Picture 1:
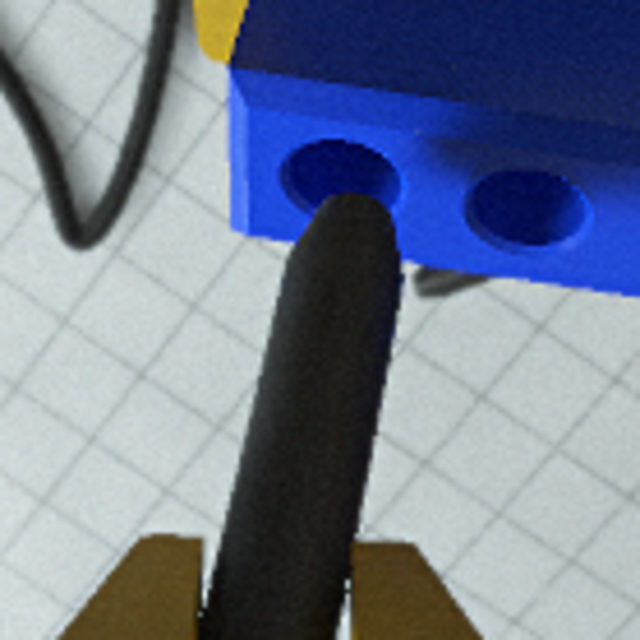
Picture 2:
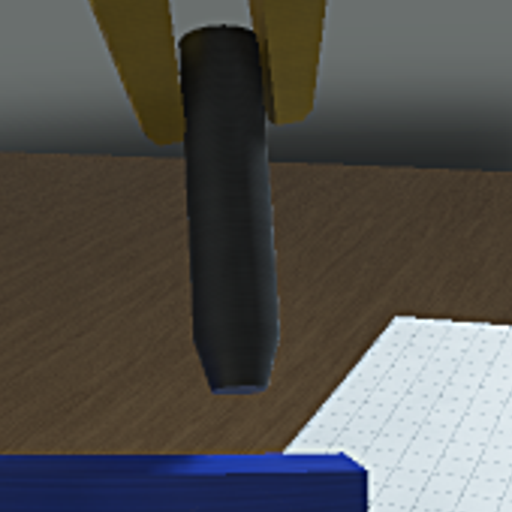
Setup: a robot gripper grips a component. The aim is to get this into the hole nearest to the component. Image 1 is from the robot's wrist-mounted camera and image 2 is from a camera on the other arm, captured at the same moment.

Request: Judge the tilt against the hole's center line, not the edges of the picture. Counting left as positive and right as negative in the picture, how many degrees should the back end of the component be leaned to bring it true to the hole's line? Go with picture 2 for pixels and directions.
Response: -2°
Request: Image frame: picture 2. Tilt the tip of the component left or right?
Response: Left
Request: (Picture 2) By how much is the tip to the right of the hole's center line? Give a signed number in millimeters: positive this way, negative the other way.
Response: -1.8
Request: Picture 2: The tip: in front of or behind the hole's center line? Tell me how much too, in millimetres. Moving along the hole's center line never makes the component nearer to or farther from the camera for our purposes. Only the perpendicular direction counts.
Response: in front, 5.7 mm
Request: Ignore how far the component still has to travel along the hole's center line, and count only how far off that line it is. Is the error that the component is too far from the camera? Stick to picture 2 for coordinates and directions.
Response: No
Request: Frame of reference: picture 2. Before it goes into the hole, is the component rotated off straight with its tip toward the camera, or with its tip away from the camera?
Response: It's rotated with its tip toward the camera.
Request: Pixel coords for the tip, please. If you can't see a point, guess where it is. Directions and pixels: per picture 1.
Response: (356, 217)
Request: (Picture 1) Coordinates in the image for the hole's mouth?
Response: (343, 185)
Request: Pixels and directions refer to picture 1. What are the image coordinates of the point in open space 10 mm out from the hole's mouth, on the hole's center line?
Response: (323, 263)
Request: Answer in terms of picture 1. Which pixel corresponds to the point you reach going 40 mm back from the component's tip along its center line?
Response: (275, 599)
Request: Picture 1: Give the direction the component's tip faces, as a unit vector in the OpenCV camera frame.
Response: [0.20, -0.69, 0.69]
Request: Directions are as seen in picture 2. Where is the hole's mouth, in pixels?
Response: (255, 459)
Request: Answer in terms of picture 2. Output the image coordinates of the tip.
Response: (239, 390)
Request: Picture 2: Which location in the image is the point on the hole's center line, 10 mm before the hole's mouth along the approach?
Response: (253, 382)
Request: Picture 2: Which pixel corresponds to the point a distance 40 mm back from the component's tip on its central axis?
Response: (222, 92)
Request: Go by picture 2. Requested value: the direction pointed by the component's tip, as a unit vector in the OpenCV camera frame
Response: [0.02, 0.95, -0.30]
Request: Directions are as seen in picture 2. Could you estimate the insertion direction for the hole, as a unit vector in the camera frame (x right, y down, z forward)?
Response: [0.00, 0.96, -0.27]
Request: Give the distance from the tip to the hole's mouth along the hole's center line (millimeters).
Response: 8.2 mm
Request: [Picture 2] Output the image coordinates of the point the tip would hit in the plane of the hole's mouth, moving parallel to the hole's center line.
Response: (240, 456)
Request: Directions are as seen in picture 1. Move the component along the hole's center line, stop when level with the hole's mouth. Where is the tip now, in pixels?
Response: (371, 152)
